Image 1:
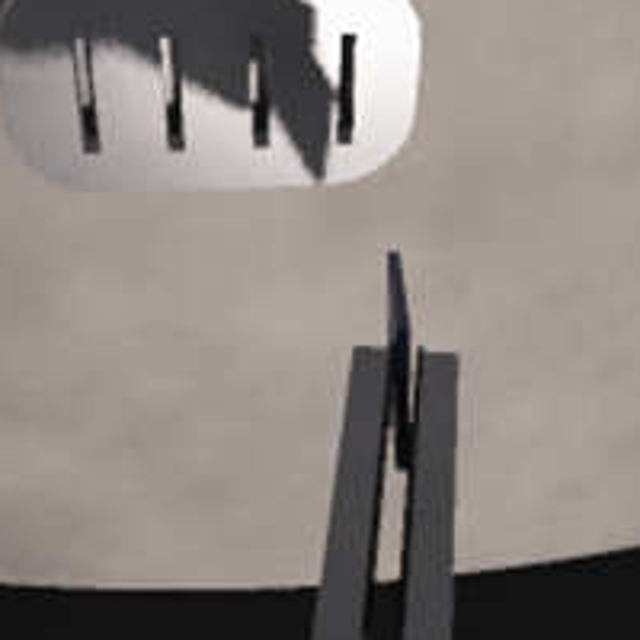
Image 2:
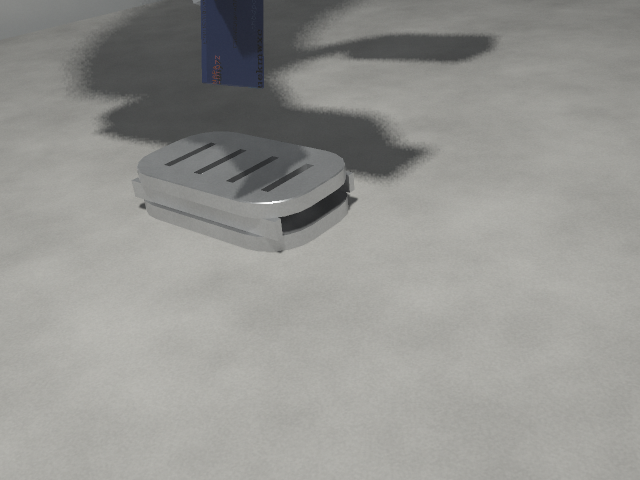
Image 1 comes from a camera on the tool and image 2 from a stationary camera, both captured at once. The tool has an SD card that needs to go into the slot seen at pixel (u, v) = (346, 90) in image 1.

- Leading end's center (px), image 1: (393, 314)
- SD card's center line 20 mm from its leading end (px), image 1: (398, 366)
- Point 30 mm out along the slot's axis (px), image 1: (372, 182)
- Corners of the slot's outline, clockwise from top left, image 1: (339, 32), (358, 31), (353, 144), (336, 145)
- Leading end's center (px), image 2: (234, 85)
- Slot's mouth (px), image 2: (288, 177)
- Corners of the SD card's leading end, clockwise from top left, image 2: (202, 83), (206, 83), (263, 88), (259, 88)
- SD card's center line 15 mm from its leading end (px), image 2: (233, 34)
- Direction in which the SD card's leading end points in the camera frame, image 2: [0.00, 0.99, 0.14]
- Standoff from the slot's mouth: 40 mm
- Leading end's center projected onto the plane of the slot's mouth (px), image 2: (251, 203)
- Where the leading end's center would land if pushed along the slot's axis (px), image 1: (357, 181)
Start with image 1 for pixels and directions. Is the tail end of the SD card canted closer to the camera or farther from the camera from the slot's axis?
Closer
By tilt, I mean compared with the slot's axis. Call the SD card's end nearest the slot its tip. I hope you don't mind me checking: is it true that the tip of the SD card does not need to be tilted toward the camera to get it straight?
No
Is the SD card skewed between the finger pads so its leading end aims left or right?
Left
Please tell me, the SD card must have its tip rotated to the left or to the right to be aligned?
To the left.
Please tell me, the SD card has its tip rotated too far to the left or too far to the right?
Too far to the right.
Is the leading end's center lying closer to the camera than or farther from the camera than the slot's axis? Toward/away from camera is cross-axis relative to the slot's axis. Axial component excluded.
Farther
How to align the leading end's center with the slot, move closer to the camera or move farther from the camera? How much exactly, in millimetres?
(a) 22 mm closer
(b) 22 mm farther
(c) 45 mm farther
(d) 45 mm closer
a
